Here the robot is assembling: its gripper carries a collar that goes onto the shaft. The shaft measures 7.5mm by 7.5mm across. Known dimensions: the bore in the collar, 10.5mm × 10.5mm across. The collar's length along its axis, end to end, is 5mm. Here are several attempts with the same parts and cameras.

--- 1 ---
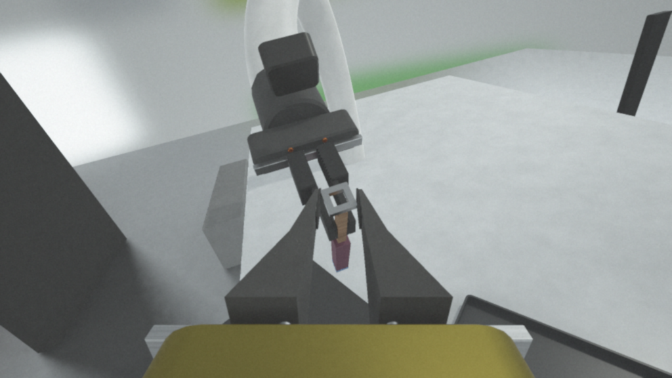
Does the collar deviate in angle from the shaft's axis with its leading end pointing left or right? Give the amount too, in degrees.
0°

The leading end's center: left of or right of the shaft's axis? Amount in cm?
0.17 cm left

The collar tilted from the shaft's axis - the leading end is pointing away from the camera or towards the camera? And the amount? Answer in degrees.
0°

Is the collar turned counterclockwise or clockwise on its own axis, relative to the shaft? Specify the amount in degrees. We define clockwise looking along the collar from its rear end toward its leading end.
0°

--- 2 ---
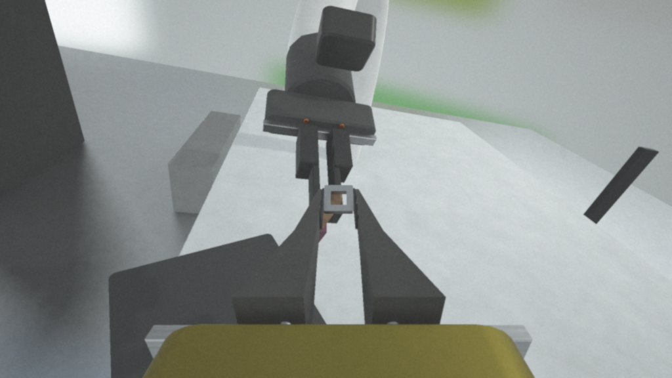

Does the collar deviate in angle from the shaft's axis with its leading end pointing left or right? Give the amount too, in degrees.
16° right

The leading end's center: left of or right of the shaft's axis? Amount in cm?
0.03 cm right

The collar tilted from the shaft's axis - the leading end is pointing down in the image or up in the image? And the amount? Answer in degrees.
3° down

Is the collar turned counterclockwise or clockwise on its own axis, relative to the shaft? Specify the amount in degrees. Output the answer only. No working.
3° clockwise

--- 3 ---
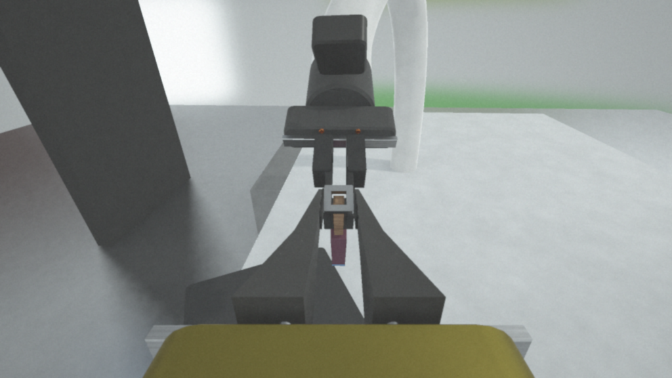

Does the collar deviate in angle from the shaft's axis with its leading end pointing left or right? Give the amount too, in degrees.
0°

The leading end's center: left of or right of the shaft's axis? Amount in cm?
0.00 cm

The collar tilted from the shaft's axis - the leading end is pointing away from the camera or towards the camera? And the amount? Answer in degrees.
0°

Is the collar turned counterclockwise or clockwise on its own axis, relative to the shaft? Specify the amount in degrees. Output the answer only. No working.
1° counterclockwise

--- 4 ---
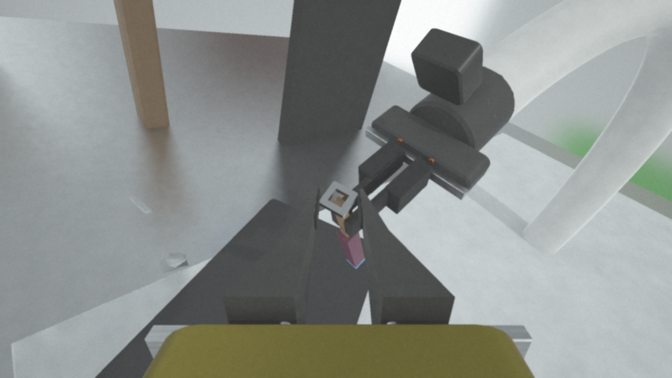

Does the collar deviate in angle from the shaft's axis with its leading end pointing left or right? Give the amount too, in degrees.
8° left

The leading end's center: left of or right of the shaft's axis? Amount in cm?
0.04 cm right

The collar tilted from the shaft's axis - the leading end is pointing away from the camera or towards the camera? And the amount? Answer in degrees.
2° away

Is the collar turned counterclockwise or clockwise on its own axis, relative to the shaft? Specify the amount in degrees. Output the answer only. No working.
14° counterclockwise

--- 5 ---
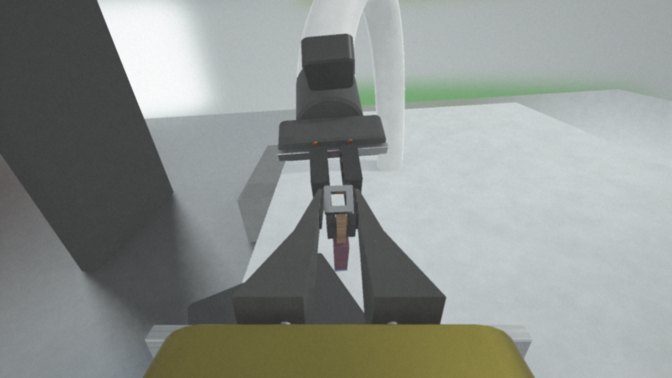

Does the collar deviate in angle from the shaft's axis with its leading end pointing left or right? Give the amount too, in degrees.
3° right

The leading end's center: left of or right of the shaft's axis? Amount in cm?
0.19 cm left

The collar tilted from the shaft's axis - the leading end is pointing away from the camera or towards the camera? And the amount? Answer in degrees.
3° away

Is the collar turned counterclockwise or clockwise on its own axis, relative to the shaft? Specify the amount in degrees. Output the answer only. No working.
4° clockwise

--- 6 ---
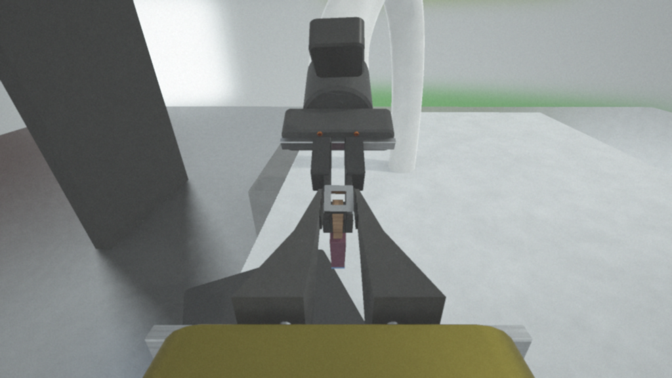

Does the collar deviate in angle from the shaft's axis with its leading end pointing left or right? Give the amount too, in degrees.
3° left

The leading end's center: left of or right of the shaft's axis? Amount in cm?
0.06 cm right

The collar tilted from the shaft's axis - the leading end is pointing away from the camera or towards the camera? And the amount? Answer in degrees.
1° away

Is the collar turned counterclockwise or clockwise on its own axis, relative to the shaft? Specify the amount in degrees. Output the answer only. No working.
0°

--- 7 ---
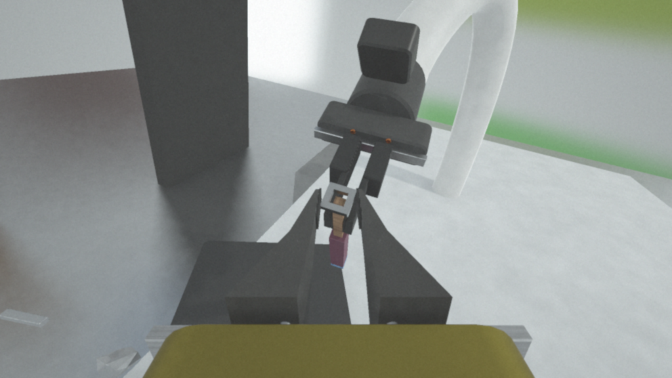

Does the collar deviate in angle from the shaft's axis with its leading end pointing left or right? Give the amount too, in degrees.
0°

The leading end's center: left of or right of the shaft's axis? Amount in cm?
0.05 cm left

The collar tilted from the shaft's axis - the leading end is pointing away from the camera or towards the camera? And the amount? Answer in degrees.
0°

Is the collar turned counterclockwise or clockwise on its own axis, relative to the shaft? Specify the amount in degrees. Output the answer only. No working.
0°

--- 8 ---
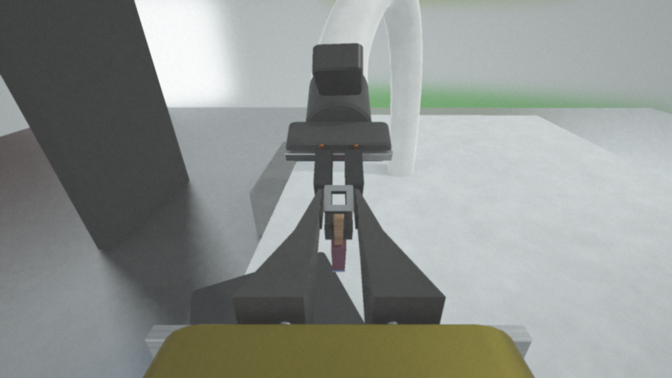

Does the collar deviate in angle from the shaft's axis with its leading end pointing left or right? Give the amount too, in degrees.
0°

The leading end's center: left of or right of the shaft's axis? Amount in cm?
0.00 cm

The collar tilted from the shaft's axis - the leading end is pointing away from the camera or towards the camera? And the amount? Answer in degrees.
0°

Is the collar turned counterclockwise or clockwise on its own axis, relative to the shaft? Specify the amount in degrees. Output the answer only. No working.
0°
